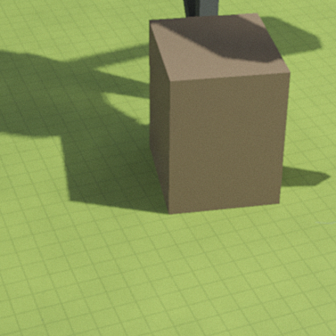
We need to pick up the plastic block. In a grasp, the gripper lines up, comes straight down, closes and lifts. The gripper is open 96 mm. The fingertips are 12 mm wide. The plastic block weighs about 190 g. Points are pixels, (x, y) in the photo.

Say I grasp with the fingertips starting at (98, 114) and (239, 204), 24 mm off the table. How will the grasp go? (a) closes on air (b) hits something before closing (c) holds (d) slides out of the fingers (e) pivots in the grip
d
